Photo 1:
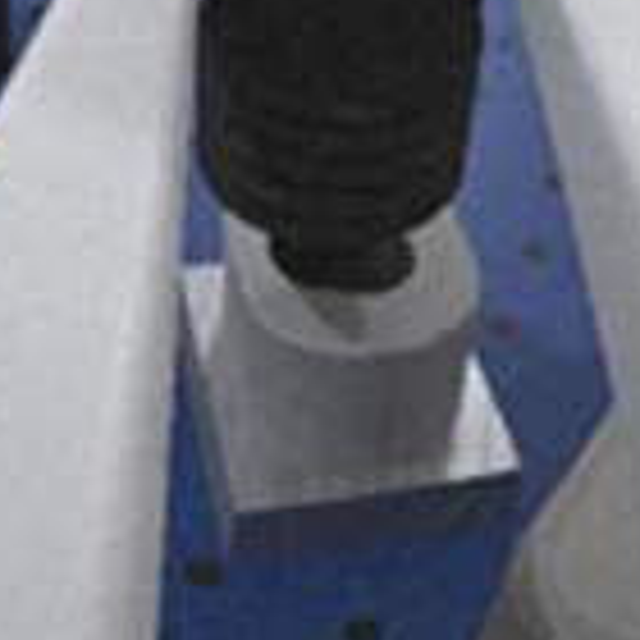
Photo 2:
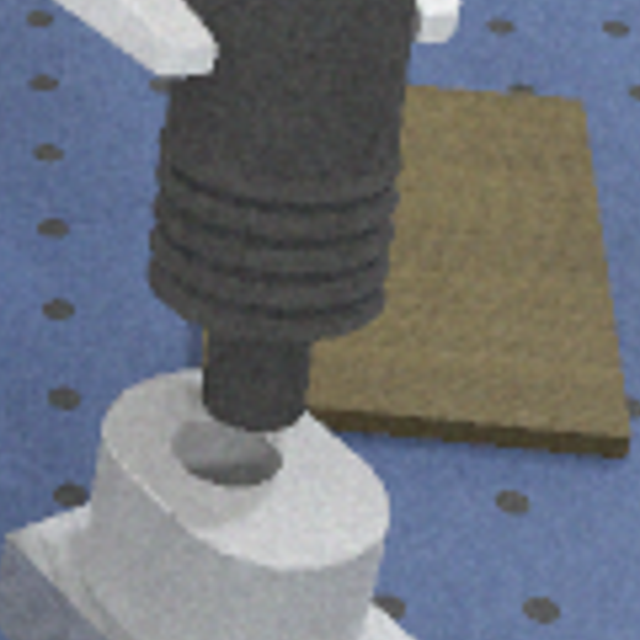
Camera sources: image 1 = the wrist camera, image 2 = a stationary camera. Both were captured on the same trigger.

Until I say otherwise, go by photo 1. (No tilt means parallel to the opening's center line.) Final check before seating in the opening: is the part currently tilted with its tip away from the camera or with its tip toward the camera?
It is tilted with its tip 8° away from the camera.

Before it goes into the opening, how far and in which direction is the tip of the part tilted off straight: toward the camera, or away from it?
8° away from the camera

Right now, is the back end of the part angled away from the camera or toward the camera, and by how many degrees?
Toward the camera, 8 degrees

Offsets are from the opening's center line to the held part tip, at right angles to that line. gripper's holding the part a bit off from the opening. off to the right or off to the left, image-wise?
to the left

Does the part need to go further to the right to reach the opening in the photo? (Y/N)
Y

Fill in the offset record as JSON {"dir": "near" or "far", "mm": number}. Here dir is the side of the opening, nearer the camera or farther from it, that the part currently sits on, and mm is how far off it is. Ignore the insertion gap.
{"dir": "near", "mm": 3.2}

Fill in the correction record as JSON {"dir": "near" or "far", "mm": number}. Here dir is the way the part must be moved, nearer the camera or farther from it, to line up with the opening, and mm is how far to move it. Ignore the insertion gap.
{"dir": "far", "mm": 3.2}
